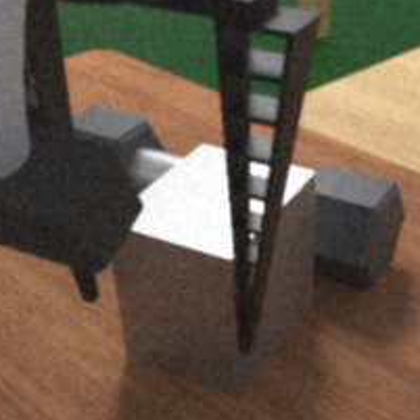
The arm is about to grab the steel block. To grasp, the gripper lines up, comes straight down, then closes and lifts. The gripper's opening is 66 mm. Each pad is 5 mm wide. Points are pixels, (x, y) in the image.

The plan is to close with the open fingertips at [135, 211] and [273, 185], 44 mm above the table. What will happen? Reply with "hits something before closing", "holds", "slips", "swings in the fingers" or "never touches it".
slips
